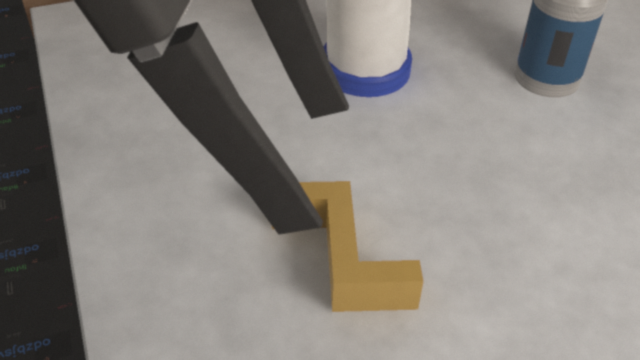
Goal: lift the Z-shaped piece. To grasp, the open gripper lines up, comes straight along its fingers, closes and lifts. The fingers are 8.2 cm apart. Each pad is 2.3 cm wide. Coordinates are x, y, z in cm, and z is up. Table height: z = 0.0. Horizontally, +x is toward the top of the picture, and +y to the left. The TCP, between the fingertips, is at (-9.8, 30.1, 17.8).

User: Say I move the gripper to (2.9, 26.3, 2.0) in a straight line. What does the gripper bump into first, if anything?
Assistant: The Z-shaped piece
